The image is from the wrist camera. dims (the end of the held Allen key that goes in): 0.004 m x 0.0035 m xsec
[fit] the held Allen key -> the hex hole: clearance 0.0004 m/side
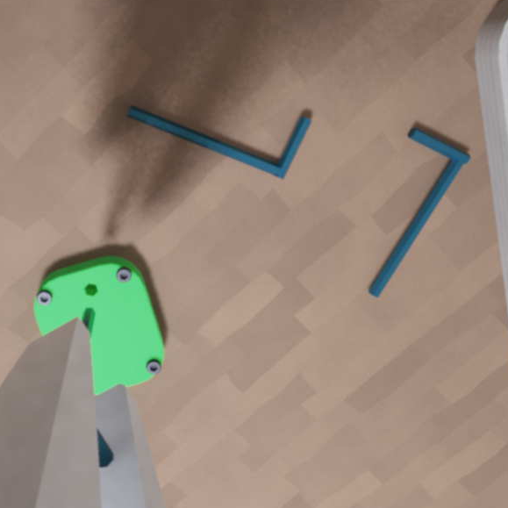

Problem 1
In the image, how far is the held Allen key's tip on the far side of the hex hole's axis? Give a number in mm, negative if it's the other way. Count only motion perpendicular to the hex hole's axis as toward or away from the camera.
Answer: 0.0

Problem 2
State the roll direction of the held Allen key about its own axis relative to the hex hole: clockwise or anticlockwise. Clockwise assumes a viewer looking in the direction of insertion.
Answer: Anticlockwise

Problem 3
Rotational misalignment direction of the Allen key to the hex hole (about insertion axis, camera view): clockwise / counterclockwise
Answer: counterclockwise

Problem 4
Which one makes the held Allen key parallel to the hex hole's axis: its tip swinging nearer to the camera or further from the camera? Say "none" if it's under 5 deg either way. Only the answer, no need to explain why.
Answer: Nearer

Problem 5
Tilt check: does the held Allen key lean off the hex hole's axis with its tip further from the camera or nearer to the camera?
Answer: Further

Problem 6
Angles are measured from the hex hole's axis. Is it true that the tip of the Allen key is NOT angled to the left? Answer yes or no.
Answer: yes

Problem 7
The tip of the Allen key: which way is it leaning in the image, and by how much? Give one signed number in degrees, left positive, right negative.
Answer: -3°

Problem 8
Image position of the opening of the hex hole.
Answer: (91, 289)

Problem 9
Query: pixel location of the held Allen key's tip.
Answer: (89, 312)

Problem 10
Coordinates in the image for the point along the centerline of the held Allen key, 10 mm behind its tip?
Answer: (86, 324)

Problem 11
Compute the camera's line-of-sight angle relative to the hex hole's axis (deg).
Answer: 25 deg

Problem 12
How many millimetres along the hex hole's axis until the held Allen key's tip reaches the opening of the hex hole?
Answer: 16.9 mm

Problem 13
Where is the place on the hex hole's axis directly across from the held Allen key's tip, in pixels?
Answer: (89, 312)

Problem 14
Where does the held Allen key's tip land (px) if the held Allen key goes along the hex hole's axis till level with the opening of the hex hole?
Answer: (91, 289)
